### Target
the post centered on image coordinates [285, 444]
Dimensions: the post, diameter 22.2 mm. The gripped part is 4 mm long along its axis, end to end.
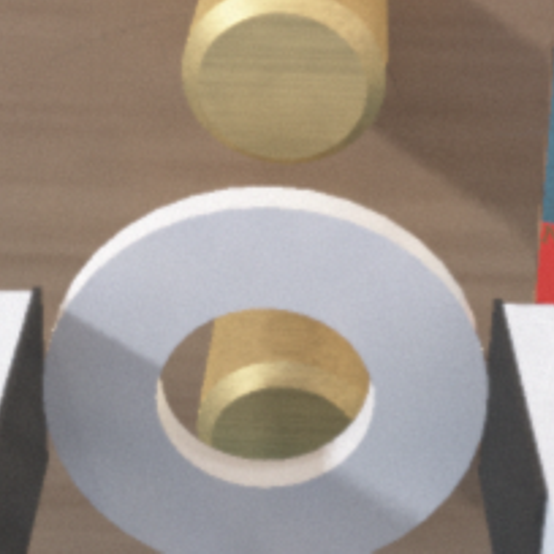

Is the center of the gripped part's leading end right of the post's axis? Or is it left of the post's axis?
left

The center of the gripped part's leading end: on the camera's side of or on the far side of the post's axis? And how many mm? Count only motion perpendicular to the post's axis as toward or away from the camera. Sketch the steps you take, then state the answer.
Leading end at (265, 375), post at (285, 444)
Gap along the axis ≈ 9.3 mm
Pushed straight on, it lands at (272, 318)
Its miss has a component of 123.6 px towards the camera
Scale that way ≈ 6.51 px/mm
Offset = 123.6 / 6.51 = 19.0 mm
Answer: camera's side, 19.0 mm

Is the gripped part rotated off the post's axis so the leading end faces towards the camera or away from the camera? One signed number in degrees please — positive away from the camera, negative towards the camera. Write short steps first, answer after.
If it were straight, the gripped part would be seen about 43° from end-on
It's seen about 38° from end-on
Its tail end leans 43 - 38 = 5° towards the camera, so its leading end points away from the camera
Answer: 5

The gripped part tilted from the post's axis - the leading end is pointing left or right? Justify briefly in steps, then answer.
Leading end at (265, 375)
10 mm back along its center line: (264, 438)
If it were straight, that would be at (257, 443)
The difference has a component of 6.3 px right
At about 9.67 px/mm, that's 6.3 / 9.67 = 0.7 mm
Its tail end leans asin(0.7 / 10) = 4° that way, so its leading end points left
Answer: left
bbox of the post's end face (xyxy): [211, 386, 359, 500]
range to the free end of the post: 18.2 cm
